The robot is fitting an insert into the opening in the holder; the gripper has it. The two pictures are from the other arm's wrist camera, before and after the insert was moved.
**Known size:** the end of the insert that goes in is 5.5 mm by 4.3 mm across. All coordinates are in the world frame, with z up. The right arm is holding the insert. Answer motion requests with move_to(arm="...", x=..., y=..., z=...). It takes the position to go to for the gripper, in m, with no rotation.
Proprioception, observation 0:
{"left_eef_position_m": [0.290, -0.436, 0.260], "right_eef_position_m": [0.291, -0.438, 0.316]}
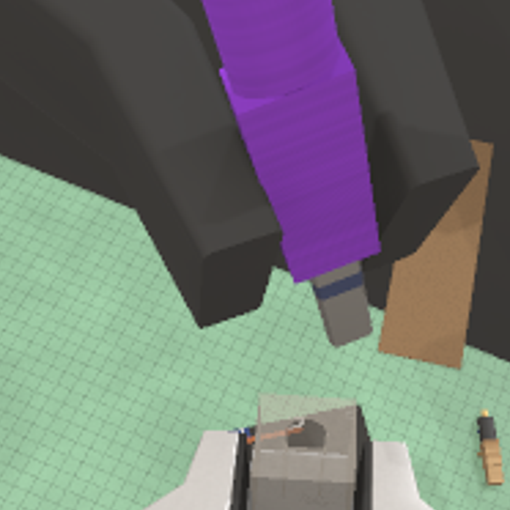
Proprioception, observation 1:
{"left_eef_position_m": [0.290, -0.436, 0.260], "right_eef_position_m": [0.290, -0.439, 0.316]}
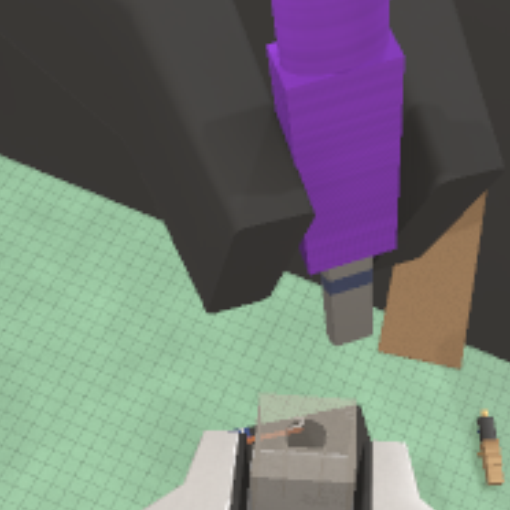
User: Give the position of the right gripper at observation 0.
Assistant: [0.291, -0.438, 0.316]
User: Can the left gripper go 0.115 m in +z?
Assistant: move_to(arm="left", x=0.290, y=-0.436, z=0.375)
